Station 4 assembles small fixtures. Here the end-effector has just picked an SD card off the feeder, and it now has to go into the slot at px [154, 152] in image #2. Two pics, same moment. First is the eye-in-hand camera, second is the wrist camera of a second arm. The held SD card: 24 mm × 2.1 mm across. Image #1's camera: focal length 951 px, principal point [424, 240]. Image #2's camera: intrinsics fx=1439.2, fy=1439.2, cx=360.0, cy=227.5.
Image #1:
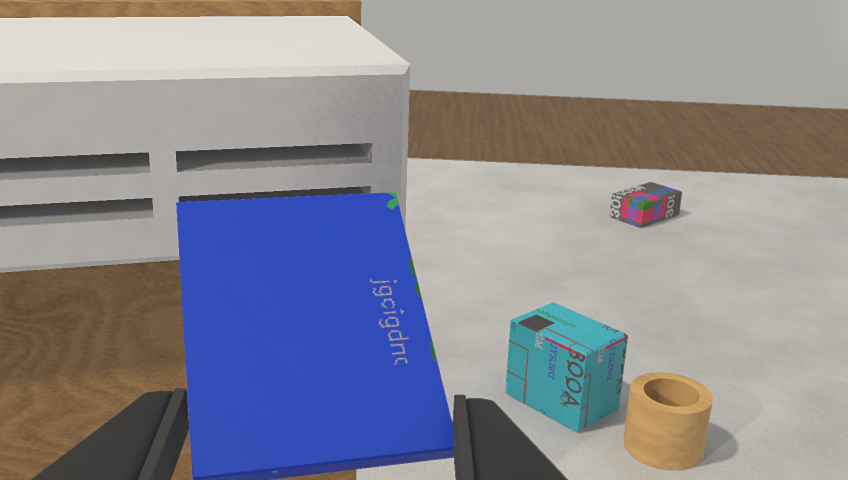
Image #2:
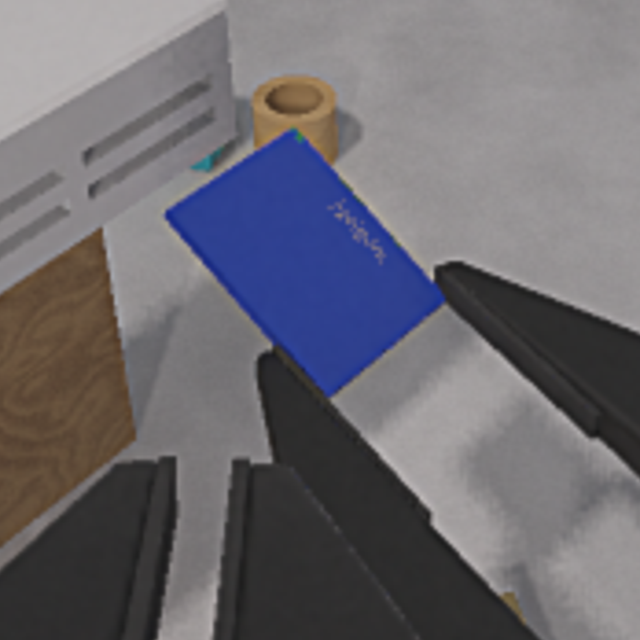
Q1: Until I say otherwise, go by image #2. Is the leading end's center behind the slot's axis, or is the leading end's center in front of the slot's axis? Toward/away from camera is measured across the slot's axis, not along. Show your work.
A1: Image #2: leading end at [230, 169], slot at [154, 152]
Image #1: leading end at [288, 202], slot at [277, 200]
Let g be the gap along the axis, d the offset away from image #2's camera, and s the offset downward in image #2
s ≈ -3.0 mm
In image #2 it looks 9.9 mm out along the axis: 0.78 g + 0.62 d + 0.01 s = 9.9
In image #1 it looks 0.5 mm out along the axis: 0.35 g + 0.87 d + 0.34 s = 0.5
Solving: g = 16.7 mm, d = -5.0 mm
Answer: in front

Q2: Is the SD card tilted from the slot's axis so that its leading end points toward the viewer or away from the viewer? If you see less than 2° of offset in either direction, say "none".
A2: toward

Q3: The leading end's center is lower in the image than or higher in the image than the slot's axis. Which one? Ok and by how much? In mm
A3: higher, 3.0 mm

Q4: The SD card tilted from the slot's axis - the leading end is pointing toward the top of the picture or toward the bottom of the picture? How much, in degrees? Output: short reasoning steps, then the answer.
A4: Leading end at [230, 169]
30 mm back along its center line: [378, 338]
If it were straight, that would be at [405, 264]
The difference has a component of 79.5 px toward the bottom of the picture
At about 7.87 px/mm, that's 79.5 / 7.87 = 10.1 mm
Its back end leans asin(10.1 / 30) = 20° that way, so its leading end points toward the top of the picture
Answer: up, 20°
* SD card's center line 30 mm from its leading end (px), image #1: [326, 448]
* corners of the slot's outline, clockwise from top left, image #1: [178, 196], [371, 185], [371, 205], [179, 216]
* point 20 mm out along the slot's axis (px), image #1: [301, 260]
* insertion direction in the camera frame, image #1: [-0.27, -0.36, 0.89]
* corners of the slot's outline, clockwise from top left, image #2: [87, 186], [214, 105], [215, 120], [90, 201]
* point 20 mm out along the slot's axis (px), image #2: [256, 209]
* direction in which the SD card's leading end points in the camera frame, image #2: [-0.66, -0.74, 0.12]
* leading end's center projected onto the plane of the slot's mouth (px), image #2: [145, 123]
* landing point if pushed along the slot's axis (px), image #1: [269, 159]
